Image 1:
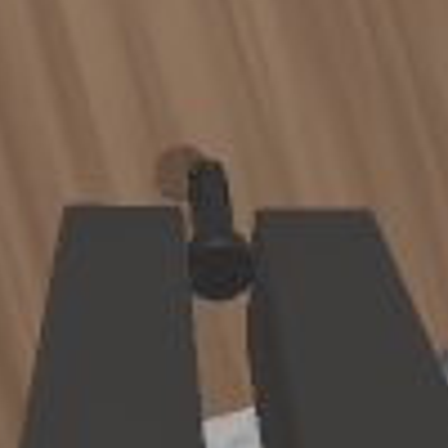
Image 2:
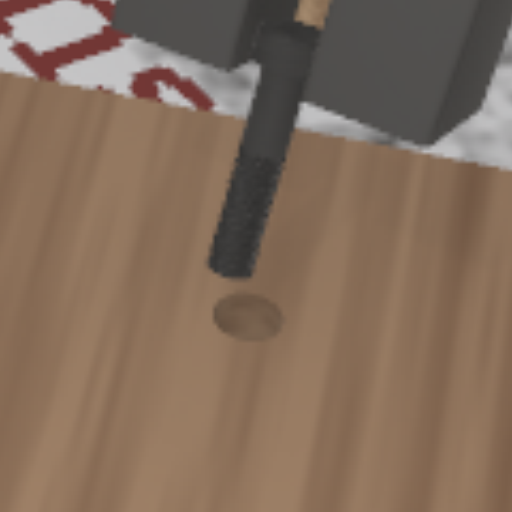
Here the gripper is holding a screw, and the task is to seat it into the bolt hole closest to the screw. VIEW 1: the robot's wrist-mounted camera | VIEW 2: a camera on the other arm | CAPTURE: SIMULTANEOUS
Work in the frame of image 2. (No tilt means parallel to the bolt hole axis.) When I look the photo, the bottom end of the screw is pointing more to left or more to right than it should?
left
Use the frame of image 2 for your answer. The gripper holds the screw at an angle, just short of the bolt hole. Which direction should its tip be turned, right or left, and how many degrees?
Right, 6 degrees
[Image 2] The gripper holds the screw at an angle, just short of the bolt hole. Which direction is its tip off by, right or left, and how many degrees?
Left, 6 degrees
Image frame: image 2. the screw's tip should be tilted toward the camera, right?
no
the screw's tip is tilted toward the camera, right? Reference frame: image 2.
yes
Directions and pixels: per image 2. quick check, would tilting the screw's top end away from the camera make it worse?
yes
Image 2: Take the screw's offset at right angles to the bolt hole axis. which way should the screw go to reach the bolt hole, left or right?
right
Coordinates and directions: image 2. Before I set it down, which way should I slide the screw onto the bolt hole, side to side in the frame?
Right
